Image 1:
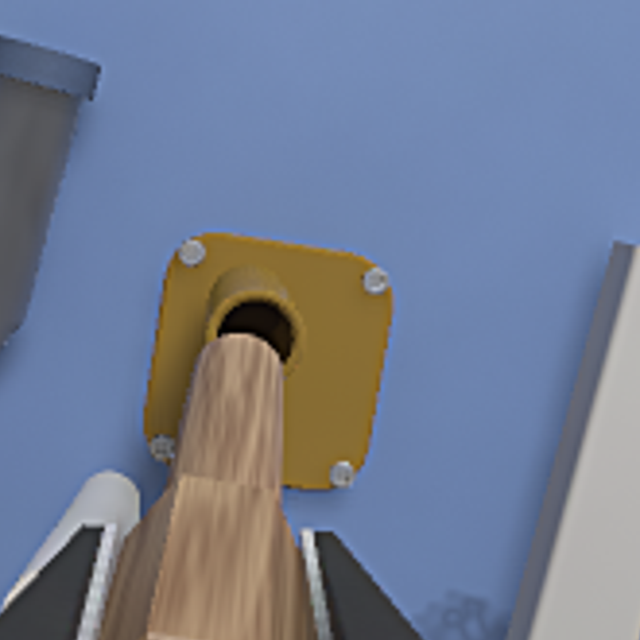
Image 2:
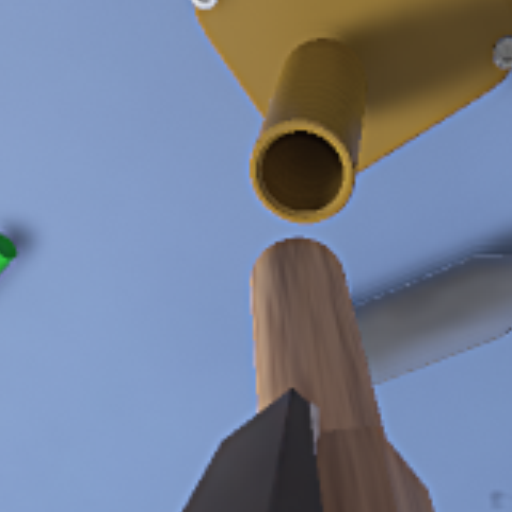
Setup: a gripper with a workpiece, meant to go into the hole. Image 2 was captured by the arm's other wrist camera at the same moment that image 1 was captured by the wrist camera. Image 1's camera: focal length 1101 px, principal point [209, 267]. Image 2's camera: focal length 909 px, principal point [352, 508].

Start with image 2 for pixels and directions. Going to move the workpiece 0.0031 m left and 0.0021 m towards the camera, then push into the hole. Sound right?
No. Swing the workpiece's rear end 8° left and 6° away from the camera, pivoting on its tip. Then make that move, and push it straight in.
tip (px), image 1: [238, 376]
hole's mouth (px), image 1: [255, 339]
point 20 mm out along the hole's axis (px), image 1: [259, 359]
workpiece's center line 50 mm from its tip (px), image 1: [217, 536]
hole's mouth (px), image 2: [302, 174]
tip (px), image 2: [297, 283]
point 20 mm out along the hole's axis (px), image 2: [290, 224]
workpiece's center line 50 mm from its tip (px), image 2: [328, 479]
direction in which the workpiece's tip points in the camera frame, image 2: [-0.11, -0.62, 0.77]
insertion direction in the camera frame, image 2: [0.06, -0.68, 0.73]
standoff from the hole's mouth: 0.0338 m
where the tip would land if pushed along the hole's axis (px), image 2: [316, 190]
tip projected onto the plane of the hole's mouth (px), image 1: [235, 339]
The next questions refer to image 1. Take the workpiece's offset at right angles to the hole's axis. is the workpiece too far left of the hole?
yes
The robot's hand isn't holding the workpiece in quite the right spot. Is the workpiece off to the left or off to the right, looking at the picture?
It's off to the left.
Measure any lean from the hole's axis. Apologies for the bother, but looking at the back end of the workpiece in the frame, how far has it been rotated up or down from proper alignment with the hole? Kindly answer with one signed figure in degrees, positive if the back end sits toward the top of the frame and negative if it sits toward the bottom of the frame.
-10°
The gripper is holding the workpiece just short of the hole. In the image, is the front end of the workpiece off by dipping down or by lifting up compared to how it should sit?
up
